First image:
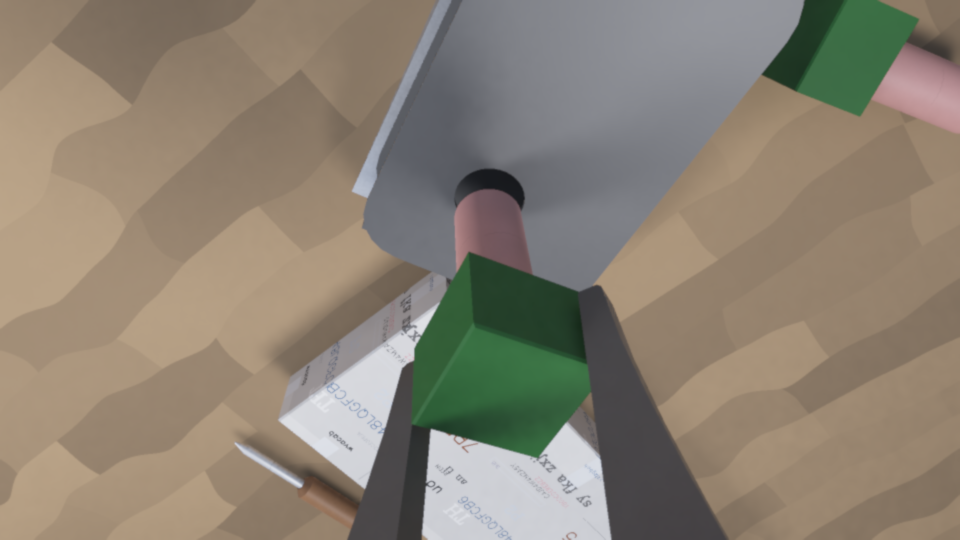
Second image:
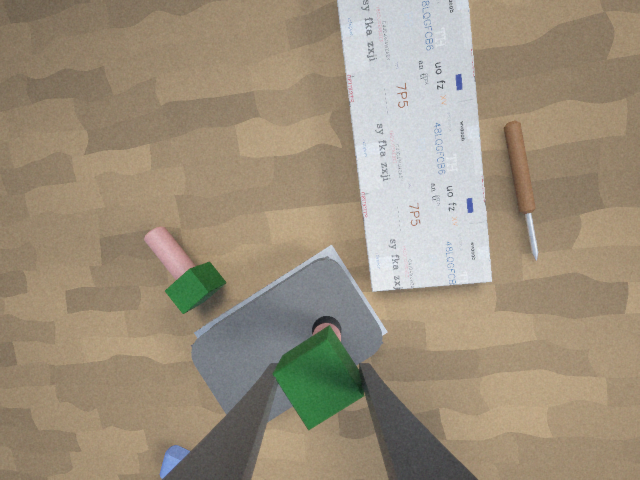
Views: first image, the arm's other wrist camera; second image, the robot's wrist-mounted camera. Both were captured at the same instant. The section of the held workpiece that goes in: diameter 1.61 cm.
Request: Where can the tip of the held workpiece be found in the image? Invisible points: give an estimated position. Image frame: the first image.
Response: [487, 215]
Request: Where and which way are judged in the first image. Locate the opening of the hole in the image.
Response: [489, 199]
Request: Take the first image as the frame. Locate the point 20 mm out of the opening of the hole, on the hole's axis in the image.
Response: [488, 246]
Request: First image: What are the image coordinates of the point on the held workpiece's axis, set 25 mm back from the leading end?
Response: [494, 277]
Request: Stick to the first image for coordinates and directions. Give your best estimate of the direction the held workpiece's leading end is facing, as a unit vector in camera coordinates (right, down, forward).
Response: [-0.06, -0.59, 0.81]
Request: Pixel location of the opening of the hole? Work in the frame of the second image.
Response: [326, 330]
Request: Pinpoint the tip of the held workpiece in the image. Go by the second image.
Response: [326, 336]
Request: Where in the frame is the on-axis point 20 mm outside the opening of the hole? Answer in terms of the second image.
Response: [327, 341]
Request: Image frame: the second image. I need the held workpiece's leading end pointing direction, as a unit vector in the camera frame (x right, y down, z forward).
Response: [0.08, 0.00, 1.00]
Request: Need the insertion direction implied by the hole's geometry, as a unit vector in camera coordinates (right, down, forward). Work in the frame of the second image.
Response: [0.00, 0.00, 1.00]
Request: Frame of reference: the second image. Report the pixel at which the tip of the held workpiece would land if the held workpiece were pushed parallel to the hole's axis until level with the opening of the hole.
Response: [326, 331]
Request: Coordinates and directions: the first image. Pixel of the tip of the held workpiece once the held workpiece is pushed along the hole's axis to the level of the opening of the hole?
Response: [488, 196]
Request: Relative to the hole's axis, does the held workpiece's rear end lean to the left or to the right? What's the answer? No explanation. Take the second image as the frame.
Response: Left
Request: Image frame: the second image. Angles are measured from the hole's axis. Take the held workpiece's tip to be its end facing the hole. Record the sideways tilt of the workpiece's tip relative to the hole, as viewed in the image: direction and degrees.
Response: Right, 4.7°
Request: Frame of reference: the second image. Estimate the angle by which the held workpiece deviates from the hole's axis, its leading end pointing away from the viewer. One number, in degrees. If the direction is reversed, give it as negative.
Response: 0.5
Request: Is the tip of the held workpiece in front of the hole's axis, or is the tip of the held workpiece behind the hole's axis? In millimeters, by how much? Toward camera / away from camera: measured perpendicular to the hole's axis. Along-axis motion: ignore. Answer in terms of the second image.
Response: 1 mm behind
